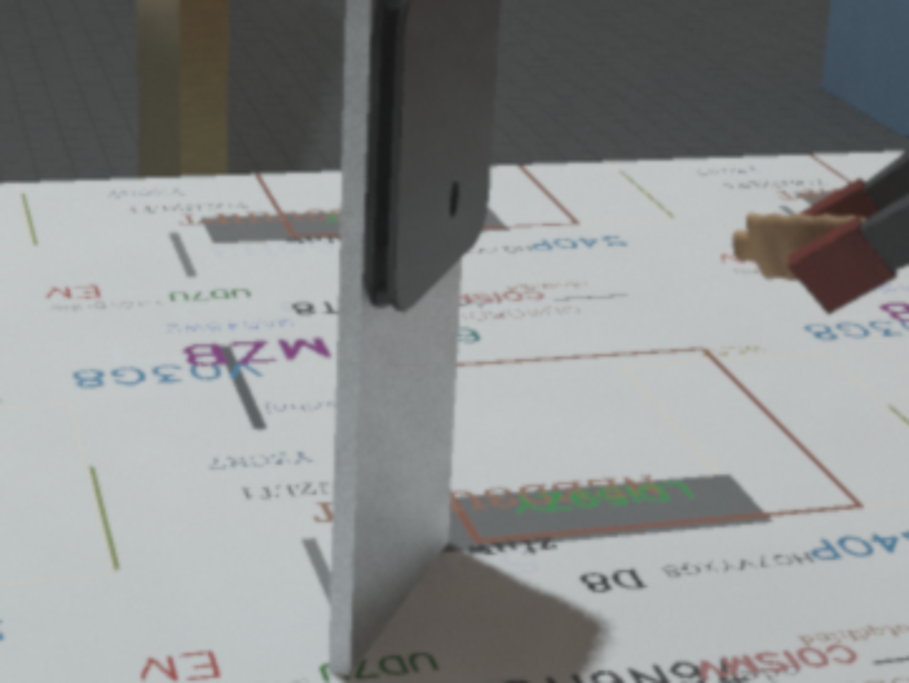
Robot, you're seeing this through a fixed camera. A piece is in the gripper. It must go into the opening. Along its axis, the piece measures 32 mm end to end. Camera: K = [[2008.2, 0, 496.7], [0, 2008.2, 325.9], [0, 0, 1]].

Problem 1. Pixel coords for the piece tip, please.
[737, 245]

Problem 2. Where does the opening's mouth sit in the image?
[454, 198]

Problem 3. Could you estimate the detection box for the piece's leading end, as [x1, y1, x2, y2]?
[731, 230, 743, 259]

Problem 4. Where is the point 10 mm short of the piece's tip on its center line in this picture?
[779, 247]

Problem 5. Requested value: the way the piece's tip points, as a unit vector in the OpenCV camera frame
[-0.85, -0.07, 0.53]

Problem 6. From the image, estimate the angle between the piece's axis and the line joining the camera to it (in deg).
64.8°

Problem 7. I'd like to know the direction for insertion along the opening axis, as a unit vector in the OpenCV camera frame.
[-0.95, -0.16, 0.26]

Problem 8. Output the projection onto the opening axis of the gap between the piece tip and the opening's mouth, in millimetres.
66 mm

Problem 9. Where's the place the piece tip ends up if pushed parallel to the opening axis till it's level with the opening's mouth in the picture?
[455, 203]

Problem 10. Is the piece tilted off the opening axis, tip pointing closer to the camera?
No

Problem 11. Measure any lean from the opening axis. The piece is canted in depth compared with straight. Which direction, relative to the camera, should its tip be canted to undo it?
Toward the camera

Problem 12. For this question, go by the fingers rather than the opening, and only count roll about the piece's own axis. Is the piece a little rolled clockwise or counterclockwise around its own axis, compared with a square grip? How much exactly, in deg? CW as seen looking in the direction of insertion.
Can't tell exactly from this view: probably between 6.0° clockwise and 27.0° counterclockwise. I'd look again from closer, or from another side.

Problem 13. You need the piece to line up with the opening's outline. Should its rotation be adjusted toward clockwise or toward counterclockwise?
It should be adjusted toward clockwise.

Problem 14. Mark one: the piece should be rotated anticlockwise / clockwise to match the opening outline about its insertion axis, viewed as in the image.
clockwise

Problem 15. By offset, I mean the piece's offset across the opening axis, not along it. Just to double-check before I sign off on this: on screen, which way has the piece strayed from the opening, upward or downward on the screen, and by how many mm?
Downward, 1 mm
